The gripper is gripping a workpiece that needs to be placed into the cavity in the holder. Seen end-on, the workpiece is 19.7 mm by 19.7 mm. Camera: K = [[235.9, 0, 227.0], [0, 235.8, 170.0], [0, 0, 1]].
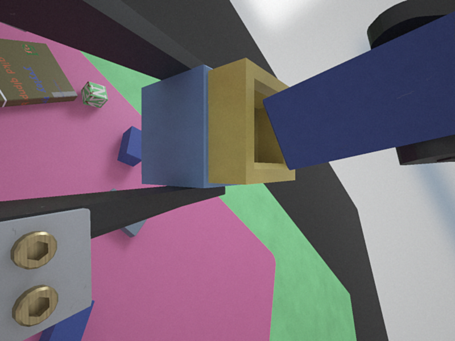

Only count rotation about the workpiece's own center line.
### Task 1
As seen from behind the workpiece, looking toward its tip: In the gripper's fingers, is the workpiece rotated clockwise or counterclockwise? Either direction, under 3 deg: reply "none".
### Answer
Counterclockwise

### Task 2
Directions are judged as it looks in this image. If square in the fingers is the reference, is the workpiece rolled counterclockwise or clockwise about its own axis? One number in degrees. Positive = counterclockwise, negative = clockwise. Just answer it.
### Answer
26

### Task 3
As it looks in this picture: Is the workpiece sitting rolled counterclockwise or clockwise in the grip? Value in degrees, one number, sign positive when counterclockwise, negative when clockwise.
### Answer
26
